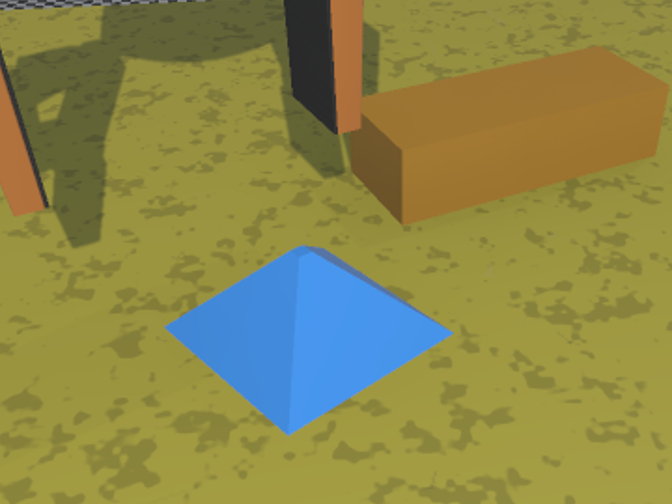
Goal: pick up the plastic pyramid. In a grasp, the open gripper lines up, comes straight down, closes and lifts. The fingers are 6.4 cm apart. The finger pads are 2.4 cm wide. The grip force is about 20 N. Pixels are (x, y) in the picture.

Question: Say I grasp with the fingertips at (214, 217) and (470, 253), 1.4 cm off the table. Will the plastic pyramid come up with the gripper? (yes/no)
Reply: no
